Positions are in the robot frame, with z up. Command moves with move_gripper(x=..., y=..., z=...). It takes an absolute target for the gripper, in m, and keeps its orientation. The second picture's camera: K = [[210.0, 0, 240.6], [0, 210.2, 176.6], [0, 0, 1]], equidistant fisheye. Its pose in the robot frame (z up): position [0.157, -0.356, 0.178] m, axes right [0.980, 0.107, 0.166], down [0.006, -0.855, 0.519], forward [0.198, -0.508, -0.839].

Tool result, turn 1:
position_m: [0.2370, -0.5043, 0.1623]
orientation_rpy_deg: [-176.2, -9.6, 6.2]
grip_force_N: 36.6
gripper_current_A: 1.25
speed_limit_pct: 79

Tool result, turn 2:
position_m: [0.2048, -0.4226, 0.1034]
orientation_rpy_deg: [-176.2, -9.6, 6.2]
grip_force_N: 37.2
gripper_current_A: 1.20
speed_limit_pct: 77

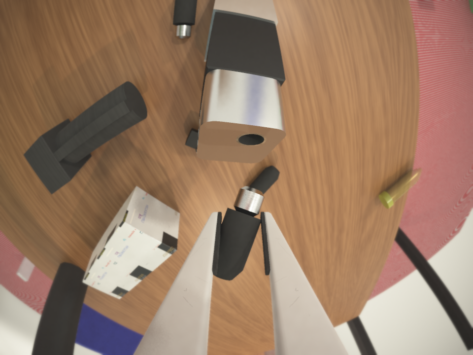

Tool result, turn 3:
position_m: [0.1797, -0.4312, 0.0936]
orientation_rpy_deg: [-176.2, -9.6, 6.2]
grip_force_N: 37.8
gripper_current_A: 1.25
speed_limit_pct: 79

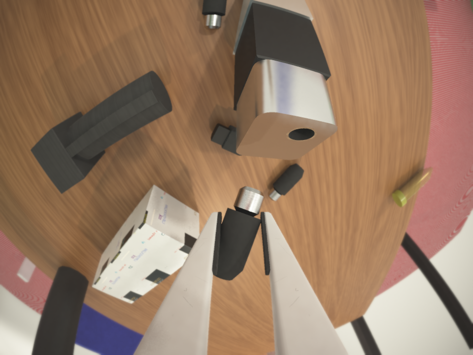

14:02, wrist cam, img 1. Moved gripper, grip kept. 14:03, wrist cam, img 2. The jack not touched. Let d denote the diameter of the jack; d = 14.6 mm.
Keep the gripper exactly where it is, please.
move_gripper(x=0.1797, y=-0.4312, z=0.0936)
